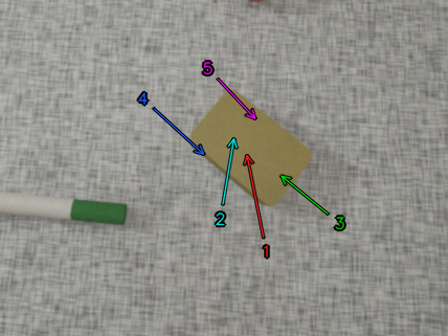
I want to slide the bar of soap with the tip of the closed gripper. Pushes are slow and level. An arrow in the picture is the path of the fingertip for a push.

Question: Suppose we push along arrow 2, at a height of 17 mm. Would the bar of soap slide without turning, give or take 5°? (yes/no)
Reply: no

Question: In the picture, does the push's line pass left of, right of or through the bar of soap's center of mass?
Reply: Left of it

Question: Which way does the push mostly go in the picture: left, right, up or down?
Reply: up
